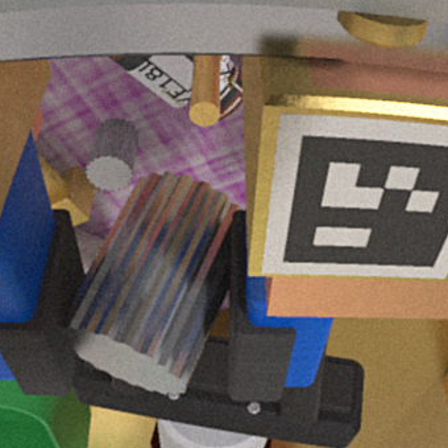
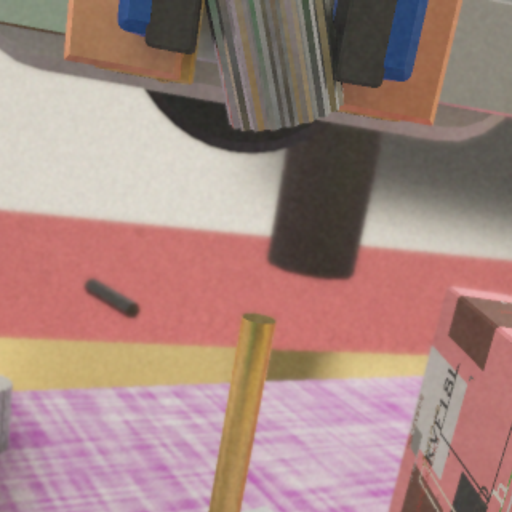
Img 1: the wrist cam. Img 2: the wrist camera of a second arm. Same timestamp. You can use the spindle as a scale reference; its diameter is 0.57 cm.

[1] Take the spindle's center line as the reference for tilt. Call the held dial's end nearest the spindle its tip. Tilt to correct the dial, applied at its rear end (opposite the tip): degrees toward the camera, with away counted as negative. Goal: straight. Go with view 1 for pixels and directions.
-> 12°
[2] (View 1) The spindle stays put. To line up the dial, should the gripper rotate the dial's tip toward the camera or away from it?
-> Rotate the tip 12° away from the camera.
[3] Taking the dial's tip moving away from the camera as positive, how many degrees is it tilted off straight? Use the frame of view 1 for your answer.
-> -12°
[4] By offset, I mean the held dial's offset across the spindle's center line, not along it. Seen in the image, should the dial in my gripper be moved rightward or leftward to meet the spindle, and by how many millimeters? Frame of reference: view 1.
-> Rightward, 1.1 mm
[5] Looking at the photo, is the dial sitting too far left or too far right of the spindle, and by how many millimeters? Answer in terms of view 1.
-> Too far left, 1.1 mm
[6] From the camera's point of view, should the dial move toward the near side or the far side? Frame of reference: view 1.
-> Toward the far side.
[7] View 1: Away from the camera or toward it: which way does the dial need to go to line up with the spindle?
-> away
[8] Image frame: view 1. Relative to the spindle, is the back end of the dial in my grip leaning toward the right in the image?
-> No
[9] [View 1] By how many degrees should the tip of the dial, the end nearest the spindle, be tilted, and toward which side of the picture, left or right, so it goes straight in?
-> 20° to the left
